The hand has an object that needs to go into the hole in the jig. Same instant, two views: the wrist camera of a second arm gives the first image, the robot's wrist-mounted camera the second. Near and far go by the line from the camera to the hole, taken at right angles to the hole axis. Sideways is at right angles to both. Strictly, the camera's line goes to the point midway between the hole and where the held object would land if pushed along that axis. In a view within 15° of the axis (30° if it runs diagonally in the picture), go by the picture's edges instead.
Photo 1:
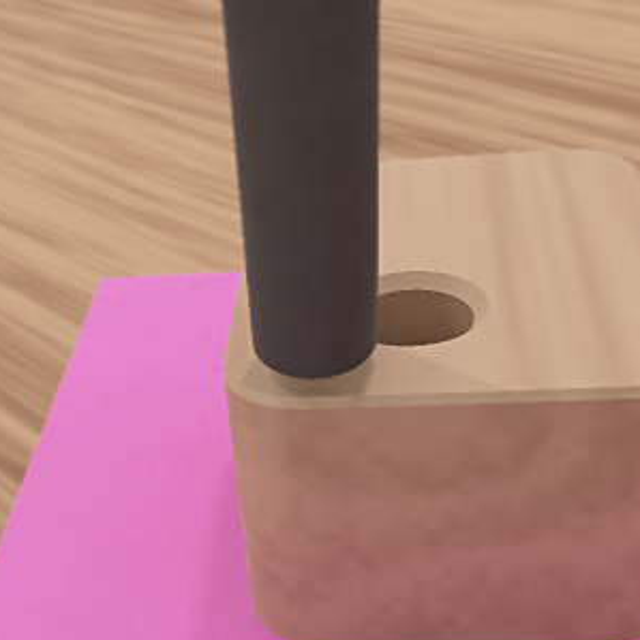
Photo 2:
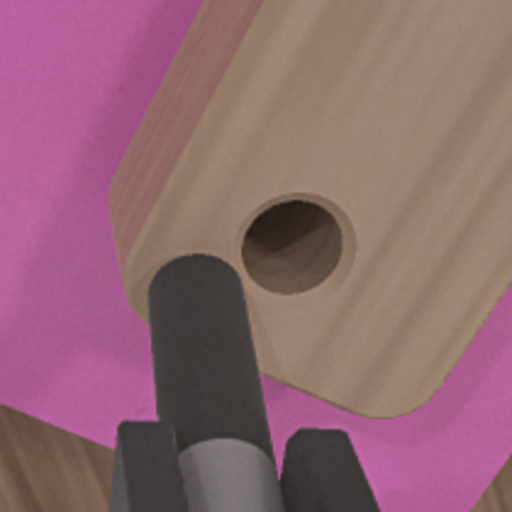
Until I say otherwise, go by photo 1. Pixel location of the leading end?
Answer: (314, 341)

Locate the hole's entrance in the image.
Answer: (411, 306)

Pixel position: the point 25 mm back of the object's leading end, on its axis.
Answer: (302, 59)

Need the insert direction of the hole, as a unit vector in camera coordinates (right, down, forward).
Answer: [0.11, 0.78, 0.61]

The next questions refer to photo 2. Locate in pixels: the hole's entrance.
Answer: (294, 252)

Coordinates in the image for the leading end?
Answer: (195, 293)

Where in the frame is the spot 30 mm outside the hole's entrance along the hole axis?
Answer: (353, 372)

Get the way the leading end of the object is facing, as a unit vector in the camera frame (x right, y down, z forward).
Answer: [0.05, -0.60, 0.80]

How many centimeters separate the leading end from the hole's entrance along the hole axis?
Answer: 0.2 cm

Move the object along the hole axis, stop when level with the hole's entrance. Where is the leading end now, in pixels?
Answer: (193, 287)

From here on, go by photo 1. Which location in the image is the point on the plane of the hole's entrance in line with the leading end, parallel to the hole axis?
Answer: (316, 358)

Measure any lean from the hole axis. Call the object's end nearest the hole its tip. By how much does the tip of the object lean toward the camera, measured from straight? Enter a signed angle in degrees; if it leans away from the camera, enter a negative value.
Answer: -9°

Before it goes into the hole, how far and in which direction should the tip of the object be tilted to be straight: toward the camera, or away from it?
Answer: 9° toward the camera

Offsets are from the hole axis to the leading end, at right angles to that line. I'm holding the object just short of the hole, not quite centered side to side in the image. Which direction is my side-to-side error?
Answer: Leftward.

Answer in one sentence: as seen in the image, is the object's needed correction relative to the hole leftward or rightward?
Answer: Its needed correction is rightward.

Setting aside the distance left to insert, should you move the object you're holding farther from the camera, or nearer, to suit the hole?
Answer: Farther

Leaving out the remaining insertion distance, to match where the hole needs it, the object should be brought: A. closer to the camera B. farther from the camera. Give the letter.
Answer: B
